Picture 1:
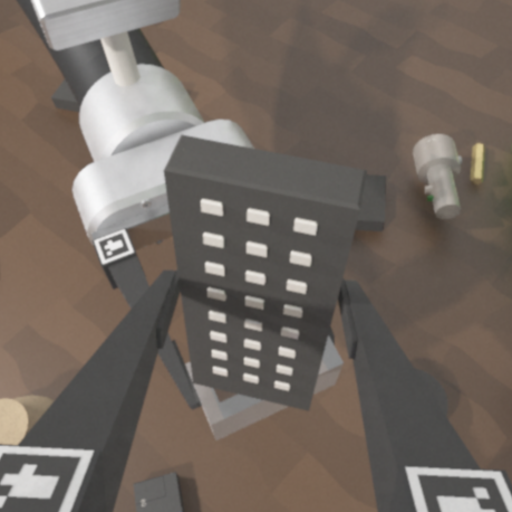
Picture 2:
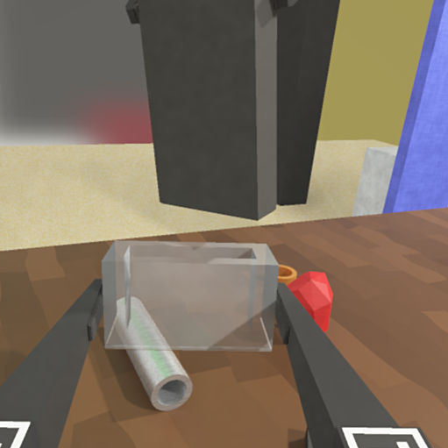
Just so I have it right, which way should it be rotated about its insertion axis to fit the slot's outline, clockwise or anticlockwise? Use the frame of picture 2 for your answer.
Anticlockwise

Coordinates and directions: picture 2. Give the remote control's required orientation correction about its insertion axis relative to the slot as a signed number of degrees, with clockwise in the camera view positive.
-38°

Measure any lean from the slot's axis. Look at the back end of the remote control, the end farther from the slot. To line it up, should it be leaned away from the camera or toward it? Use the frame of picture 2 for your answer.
Away

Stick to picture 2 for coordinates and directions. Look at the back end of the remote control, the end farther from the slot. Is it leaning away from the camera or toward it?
Toward it

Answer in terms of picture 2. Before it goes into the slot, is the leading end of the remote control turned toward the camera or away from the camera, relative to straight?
away

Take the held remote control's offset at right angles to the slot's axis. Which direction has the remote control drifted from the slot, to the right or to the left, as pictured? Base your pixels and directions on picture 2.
It has drifted to the right.

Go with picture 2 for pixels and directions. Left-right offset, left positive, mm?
-8.3 mm

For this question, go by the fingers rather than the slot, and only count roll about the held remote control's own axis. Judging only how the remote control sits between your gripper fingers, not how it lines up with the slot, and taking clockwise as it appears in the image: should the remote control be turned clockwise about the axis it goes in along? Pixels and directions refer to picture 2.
No

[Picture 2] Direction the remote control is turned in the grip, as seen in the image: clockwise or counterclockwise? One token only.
clockwise

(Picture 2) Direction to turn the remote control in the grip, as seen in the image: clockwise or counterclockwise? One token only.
counterclockwise

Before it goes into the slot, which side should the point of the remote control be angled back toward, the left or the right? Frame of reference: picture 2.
It should be angled back toward the left.

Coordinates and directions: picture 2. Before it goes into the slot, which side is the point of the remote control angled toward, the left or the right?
It's angled toward the right.

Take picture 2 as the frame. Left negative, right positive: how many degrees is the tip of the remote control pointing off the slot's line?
5°

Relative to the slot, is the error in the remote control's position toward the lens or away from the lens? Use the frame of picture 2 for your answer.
Away from the lens
